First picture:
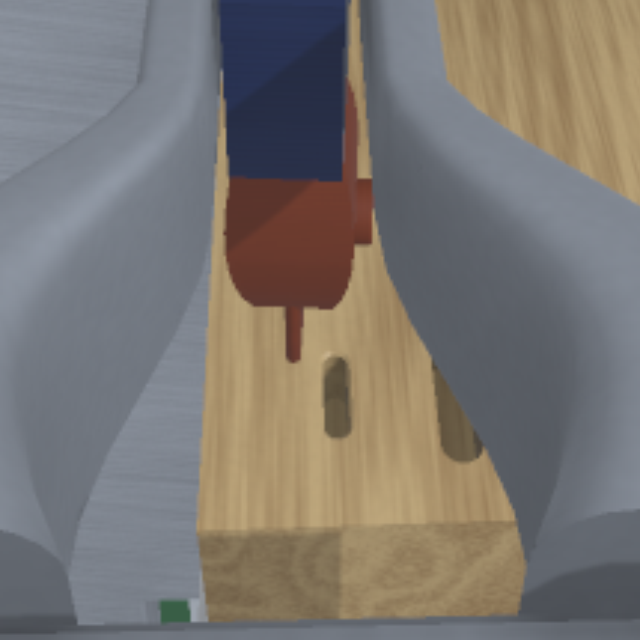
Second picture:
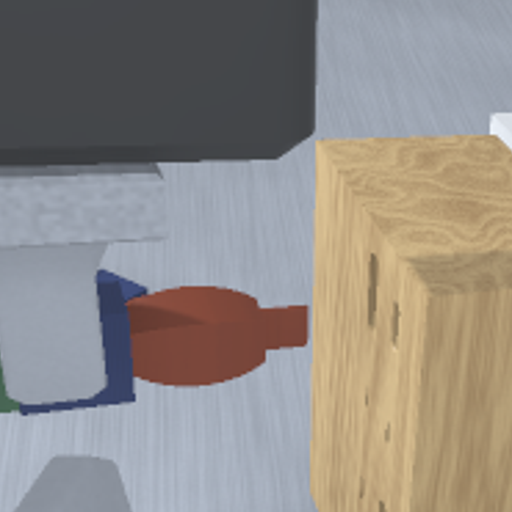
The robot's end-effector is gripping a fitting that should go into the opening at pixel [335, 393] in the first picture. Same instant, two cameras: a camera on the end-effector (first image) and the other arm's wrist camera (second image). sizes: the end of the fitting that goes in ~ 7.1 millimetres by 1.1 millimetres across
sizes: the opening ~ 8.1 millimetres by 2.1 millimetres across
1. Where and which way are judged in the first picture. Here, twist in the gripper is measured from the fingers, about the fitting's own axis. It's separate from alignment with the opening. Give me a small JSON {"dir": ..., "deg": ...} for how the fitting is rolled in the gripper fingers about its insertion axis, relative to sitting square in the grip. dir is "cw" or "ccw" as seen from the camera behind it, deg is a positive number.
{"dir": "cw", "deg": 4}
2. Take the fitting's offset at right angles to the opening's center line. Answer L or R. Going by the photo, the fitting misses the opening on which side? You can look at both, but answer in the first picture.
L
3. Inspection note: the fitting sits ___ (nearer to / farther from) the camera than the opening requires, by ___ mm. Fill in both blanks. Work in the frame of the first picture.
Nearer to, 4 mm
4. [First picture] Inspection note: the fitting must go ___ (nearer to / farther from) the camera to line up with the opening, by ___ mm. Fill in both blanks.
Farther from, 4 mm
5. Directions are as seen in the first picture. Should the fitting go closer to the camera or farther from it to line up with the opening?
Farther
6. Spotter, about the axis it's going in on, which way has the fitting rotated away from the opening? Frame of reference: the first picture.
Clockwise
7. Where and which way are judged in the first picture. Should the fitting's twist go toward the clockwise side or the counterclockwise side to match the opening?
counterclockwise
